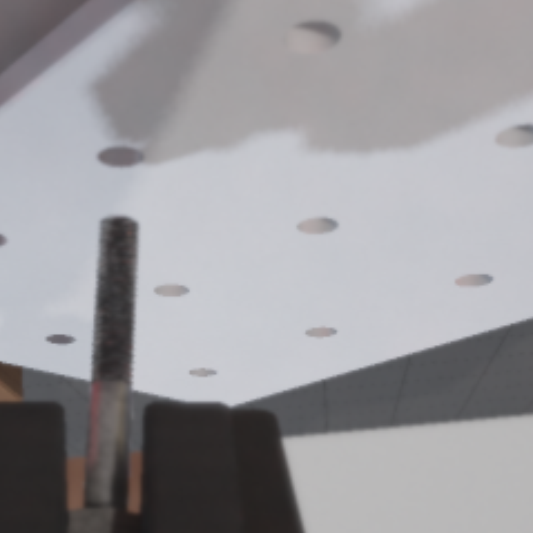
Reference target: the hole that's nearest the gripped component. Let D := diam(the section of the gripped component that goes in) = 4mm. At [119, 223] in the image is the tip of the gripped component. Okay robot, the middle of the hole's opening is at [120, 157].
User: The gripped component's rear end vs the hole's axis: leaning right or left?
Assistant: Left
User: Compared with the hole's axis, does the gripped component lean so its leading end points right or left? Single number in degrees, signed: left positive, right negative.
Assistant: -2
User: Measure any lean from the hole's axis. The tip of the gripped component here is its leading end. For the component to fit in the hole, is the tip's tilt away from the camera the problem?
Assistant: Yes
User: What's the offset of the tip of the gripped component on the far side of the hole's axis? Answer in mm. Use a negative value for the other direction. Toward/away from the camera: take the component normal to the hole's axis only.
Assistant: 1.4
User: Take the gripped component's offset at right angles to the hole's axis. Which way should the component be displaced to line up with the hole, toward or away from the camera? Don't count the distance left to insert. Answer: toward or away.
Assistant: toward
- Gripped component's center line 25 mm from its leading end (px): [106, 487]
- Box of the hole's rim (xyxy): [97, 146, 143, 167]
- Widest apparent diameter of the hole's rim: 47 px
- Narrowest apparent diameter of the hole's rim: 22 px
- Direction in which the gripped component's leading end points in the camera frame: [0.05, -0.89, 0.44]
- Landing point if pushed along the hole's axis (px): [120, 163]
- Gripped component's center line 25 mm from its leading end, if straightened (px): [114, 489]
